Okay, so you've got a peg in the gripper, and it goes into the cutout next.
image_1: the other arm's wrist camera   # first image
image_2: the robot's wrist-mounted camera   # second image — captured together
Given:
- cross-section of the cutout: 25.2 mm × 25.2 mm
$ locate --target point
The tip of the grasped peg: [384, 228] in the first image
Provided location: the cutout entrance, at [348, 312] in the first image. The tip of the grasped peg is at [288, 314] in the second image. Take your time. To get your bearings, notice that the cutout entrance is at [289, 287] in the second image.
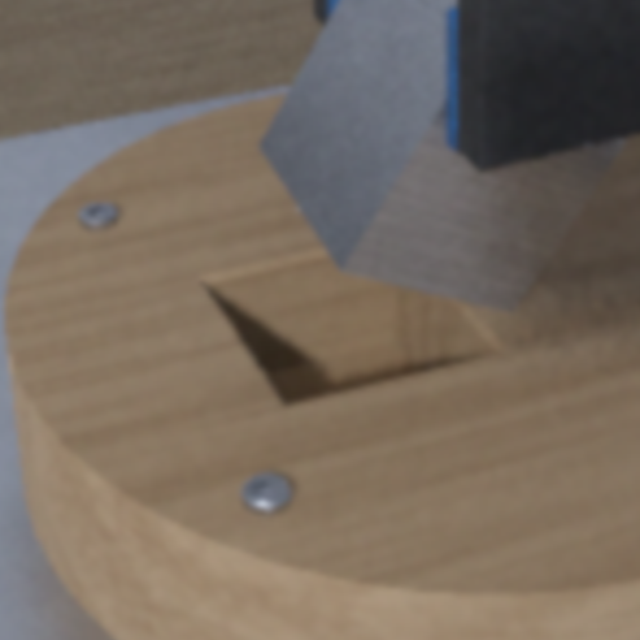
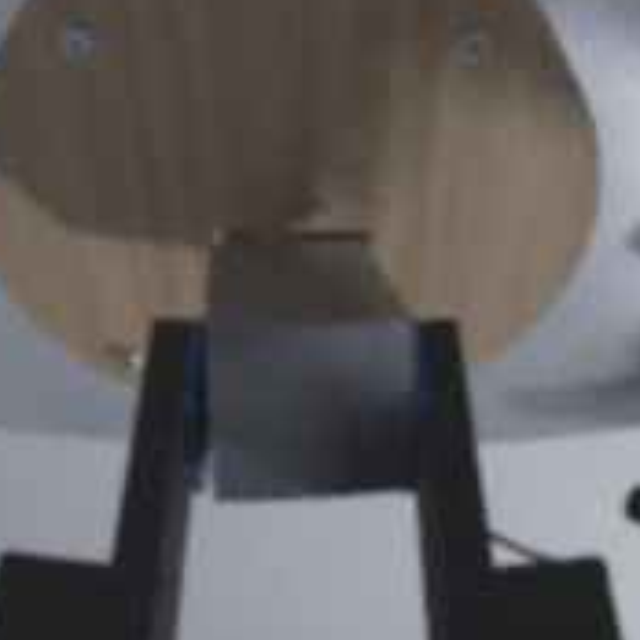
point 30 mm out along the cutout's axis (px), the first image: [355, 75]
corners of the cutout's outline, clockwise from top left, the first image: [205, 278], [399, 236], [498, 348], [288, 400]
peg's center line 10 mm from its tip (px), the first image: [429, 155]
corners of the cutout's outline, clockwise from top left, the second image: [209, 231], [367, 233], [362, 335], [218, 334]
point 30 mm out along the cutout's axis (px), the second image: [285, 426]
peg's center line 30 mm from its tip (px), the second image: [305, 389]
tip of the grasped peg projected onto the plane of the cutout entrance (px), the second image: [289, 270]
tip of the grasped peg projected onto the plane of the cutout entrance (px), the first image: [380, 304]
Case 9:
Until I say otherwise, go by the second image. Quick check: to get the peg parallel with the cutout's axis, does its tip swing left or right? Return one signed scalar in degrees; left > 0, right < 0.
-5
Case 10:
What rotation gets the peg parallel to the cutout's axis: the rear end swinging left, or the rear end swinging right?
left
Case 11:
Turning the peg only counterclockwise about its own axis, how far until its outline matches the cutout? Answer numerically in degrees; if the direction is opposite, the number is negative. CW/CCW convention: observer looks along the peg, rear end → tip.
0
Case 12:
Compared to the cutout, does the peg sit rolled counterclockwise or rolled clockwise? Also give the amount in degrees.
0°
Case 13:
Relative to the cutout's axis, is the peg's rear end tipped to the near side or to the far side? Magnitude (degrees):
near side, 27°
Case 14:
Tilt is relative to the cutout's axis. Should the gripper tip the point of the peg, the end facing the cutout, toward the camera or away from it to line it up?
Toward the camera
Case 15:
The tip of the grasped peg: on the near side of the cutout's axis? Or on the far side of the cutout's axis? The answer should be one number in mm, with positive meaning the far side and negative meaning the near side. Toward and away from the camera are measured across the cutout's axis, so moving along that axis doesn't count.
-4.1
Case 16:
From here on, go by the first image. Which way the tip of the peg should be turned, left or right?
It should be turned to the right.
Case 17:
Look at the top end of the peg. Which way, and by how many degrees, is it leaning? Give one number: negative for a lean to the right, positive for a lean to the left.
-27°
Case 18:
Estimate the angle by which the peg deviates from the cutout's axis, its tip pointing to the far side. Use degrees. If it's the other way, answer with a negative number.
-7
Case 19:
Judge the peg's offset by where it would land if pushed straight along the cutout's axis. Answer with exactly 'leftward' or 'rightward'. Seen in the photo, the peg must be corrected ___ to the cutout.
leftward
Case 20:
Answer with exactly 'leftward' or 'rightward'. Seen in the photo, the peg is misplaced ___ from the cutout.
rightward
